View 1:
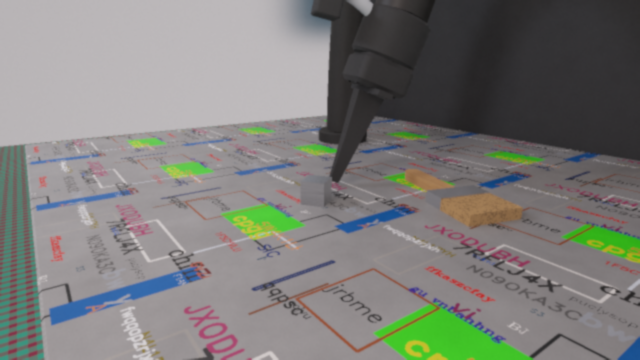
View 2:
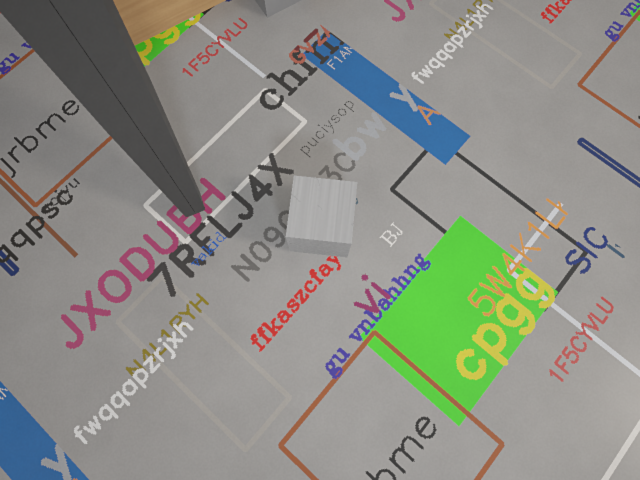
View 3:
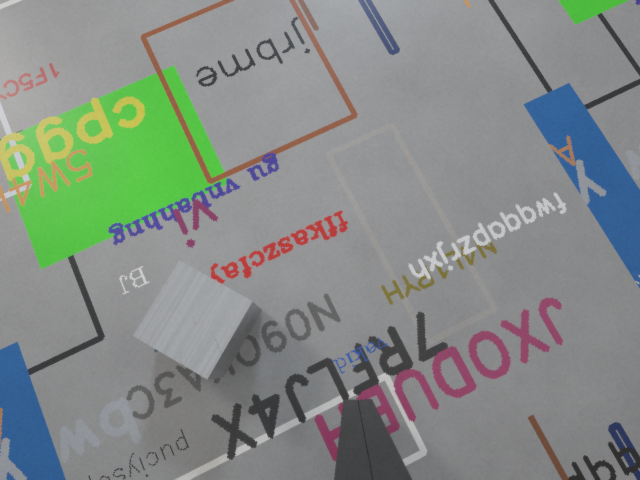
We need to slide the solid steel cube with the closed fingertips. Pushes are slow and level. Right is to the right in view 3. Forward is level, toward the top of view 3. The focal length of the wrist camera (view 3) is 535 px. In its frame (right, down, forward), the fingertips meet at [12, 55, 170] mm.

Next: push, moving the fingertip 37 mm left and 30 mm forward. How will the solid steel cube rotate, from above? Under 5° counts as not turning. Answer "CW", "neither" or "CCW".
CCW
